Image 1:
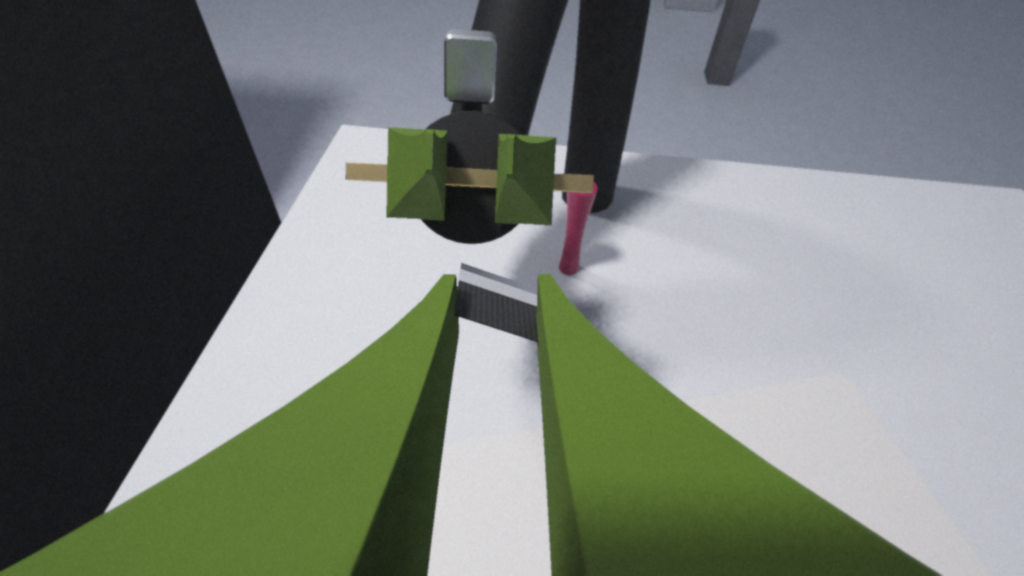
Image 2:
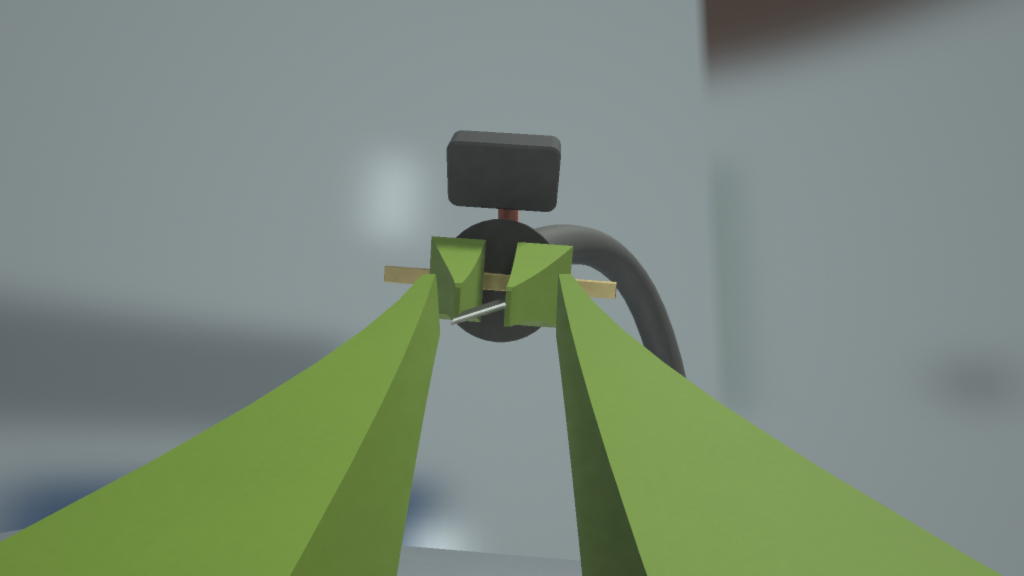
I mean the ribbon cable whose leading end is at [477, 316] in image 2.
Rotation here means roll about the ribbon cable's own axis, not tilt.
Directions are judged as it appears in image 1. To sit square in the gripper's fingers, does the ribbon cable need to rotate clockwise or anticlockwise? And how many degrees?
22° anticlockwise
